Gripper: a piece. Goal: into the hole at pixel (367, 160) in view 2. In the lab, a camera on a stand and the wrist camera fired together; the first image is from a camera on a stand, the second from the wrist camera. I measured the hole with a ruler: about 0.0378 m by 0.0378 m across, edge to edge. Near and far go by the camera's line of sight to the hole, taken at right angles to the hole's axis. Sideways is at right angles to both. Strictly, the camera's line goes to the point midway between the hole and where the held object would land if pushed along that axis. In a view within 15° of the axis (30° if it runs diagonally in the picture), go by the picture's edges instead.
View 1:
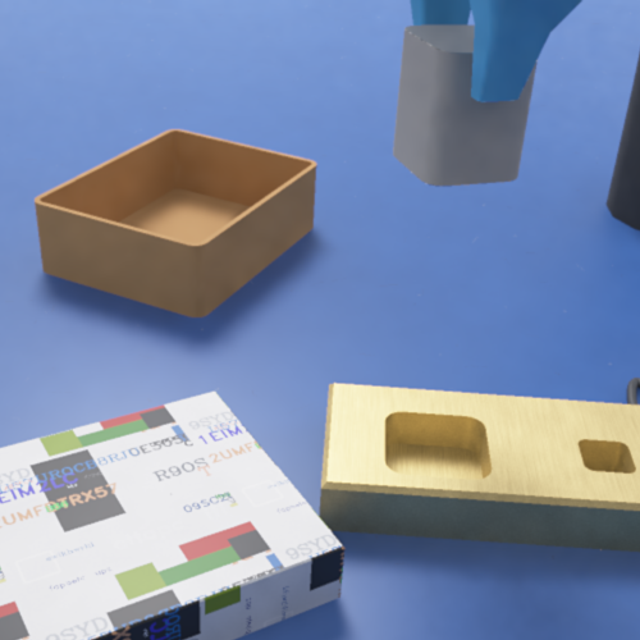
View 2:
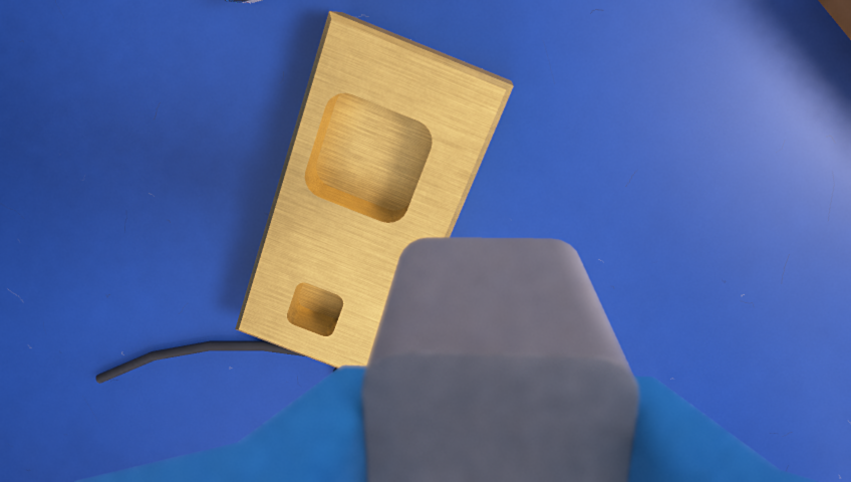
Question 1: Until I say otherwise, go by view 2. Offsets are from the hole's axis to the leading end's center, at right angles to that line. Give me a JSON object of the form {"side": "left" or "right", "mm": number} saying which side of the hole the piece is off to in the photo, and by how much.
{"side": "right", "mm": 43.0}
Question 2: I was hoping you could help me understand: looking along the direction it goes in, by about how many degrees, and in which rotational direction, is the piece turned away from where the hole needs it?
22° counterclockwise
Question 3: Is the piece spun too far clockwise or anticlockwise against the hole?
anticlockwise
